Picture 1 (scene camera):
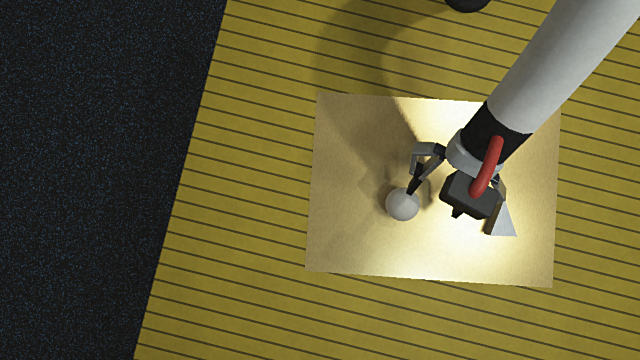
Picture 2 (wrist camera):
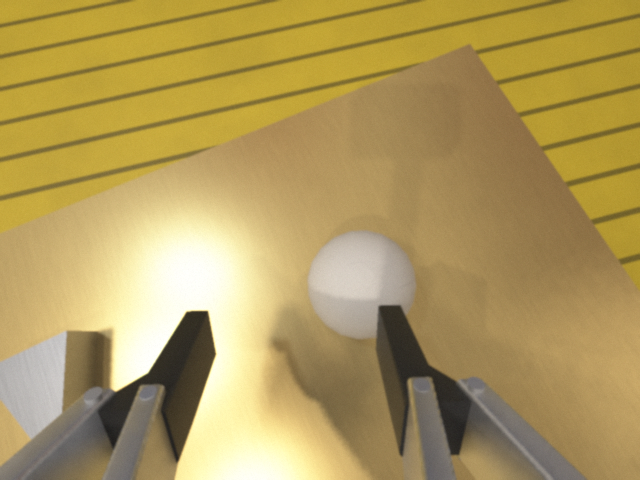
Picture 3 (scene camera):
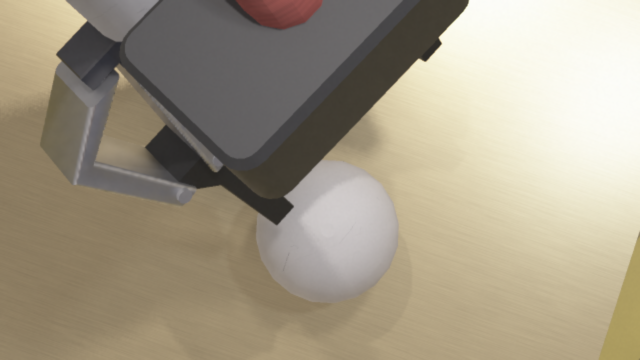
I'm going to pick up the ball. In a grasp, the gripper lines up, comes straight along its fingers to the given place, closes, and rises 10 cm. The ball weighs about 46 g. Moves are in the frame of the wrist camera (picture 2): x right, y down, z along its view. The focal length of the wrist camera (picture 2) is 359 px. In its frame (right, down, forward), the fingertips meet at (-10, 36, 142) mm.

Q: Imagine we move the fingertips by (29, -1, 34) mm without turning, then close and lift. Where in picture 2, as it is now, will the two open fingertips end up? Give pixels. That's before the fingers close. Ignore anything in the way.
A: (292, 312) and (424, 308)

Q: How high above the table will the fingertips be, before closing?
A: 24 mm

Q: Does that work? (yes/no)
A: yes

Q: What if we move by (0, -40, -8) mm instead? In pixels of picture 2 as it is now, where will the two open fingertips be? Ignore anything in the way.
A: (206, 231) and (380, 227)
